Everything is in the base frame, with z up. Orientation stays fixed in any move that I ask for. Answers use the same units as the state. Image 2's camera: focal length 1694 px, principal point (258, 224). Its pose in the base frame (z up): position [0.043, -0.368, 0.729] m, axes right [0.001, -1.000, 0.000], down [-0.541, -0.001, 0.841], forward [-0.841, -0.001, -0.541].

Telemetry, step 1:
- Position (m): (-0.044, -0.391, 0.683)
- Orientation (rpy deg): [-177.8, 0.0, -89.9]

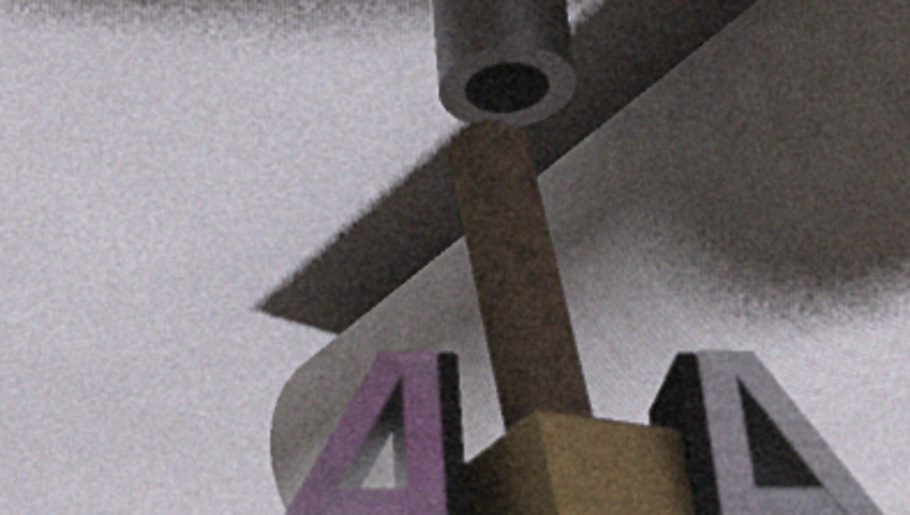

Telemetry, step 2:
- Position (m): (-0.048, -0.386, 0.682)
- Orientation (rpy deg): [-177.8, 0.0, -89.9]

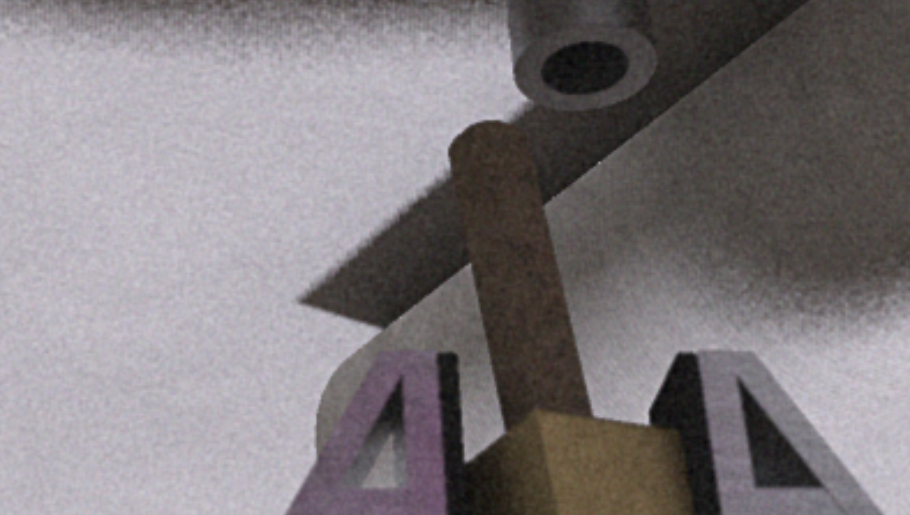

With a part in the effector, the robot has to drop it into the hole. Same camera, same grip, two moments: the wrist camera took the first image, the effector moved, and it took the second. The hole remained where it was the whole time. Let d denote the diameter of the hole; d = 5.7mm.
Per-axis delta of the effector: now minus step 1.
(-0.004, 0.005, -0.001)
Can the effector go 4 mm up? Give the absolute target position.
(-0.048, -0.386, 0.686)
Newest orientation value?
[-177.8, 0.0, -89.9]
